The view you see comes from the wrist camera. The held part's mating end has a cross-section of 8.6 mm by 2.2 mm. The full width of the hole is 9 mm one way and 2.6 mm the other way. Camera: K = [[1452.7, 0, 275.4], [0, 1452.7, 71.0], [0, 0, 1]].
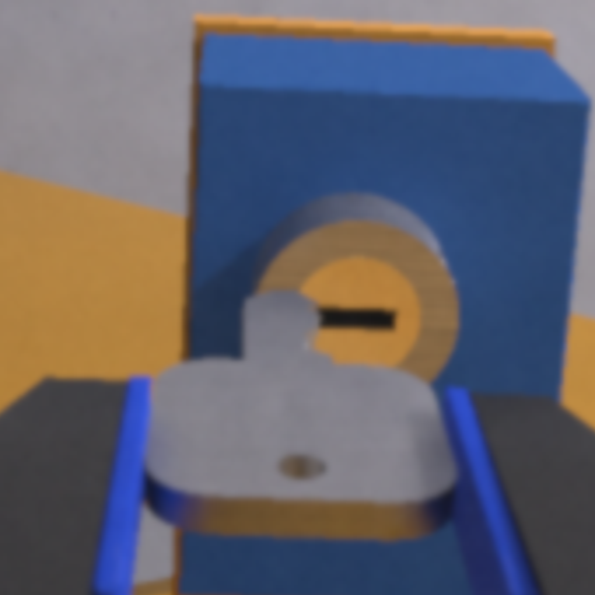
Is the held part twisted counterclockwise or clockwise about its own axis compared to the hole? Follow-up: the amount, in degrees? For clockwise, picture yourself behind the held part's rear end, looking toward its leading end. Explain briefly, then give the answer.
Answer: Across its leading end, its midline runs from [272, 299] to [297, 300]
Matched to the hole, that would run from [272, 299] to [297, 300]
So it's rolled about 0°
=> 0°

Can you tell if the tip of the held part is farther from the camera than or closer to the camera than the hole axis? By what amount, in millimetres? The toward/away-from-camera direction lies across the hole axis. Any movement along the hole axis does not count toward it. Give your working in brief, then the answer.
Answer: Leading end at [284, 300], hole at [356, 318]
Gap along the axis ≈ 11.1 mm
Pushed straight in, it lands at [281, 263]
Its miss has a component of 65.3 px closer to the camera
Scale that way ≈ 8.35 px/mm
Offset = 65.3 / 8.35 = 7.8 mm
=> closer, 7.8 mm

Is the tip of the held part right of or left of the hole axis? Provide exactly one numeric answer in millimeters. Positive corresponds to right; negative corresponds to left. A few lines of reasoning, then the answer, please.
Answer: Leading end at [284, 300], hole at [356, 318]
Gap along the axis ≈ 11.1 mm
Pushed straight in, it lands at [281, 263]
Its miss has a component of 65.9 px left
Scale that way ≈ 8.88 px/mm
Offset = 65.9 / 8.88 = 7.4 mm
=> -7.4

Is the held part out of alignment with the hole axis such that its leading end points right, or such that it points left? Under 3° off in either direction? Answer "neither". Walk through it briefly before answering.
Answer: Leading end at [284, 300]
30 mm back along its center line: [295, 434]
If it were straight, that would be at [295, 434]
The difference has a component of 0.5 px right
At about 11.84 px/mm, that's 0.5 / 11.84 = 0.0 mm
Its rear end leans asin(0.0 / 30) = 0° that way
=> neither

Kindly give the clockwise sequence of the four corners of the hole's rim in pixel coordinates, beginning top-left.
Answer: [317, 306], [396, 309], [395, 331], [316, 327]

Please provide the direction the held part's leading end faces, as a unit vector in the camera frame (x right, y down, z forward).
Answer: [-0.02, -0.22, 0.97]

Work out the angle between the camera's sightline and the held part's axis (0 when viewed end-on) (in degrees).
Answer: 22°

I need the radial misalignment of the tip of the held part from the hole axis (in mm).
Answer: 10.8 mm
